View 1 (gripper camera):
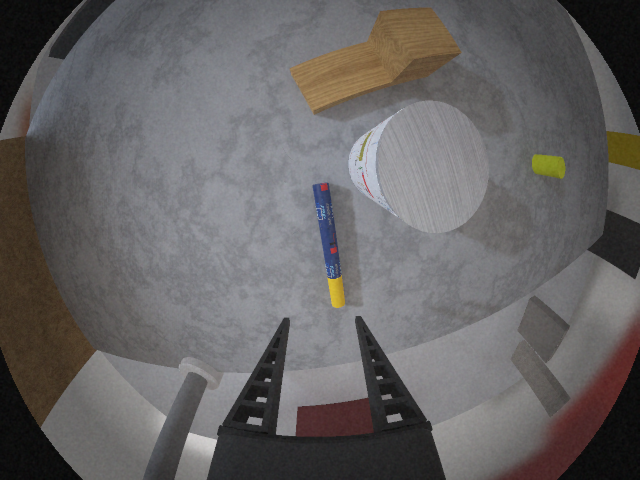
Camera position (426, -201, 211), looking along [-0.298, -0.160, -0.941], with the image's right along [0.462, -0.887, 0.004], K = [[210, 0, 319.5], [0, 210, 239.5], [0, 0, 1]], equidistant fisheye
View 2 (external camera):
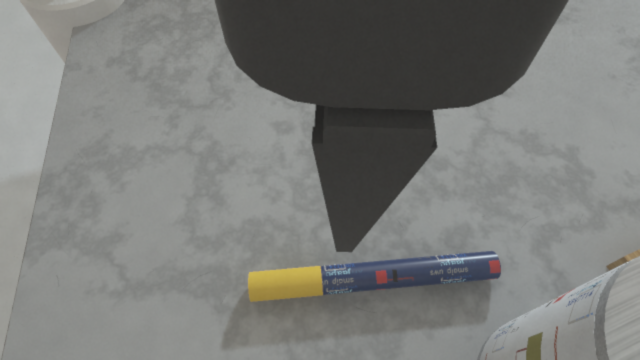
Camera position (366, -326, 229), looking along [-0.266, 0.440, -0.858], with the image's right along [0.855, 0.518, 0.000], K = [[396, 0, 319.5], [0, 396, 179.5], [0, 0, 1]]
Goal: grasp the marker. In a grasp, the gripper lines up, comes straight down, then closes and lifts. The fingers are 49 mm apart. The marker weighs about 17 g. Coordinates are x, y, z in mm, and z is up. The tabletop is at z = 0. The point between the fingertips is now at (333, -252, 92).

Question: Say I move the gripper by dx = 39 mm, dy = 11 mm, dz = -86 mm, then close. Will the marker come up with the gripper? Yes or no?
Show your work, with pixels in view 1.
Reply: Open fingertips: (306, 233) and (353, 232)
Their height above the table: 6 mm
Way in: clear.
The fingers overlap it by 11 mm from their tips.
Width at the pads: 16 mm
Once gripped, the pads press on it about 5° from head-on.
Weight: about 17 g
Center of mass: (330, 251), 19 mm horizontally from the middle of where it's gripped
The pads can hold that.
Answer: Yes

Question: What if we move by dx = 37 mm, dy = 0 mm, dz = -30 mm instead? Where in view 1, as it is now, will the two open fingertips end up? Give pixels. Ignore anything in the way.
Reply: (312, 264) and (373, 262)

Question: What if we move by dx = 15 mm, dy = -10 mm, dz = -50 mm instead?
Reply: (312, 278) and (364, 276)

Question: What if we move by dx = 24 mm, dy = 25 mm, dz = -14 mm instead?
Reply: (274, 274) and (341, 273)

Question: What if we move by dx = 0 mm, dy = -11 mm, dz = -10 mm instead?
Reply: (303, 316) and (364, 314)

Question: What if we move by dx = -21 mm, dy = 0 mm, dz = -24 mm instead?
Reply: (283, 317) and (338, 317)

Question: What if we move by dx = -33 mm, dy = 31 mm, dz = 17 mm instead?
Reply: (234, 345) and (297, 349)

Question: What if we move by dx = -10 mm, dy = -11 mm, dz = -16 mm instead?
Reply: (298, 320) and (356, 318)
